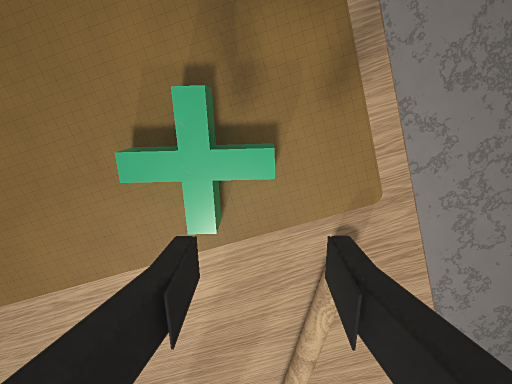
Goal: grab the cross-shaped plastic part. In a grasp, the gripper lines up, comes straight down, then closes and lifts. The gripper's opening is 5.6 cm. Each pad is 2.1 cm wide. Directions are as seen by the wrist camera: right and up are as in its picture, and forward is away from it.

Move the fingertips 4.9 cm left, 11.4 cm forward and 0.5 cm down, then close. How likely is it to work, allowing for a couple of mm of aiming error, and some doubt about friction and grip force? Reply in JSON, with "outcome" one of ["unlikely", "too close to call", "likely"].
{"outcome": "likely"}
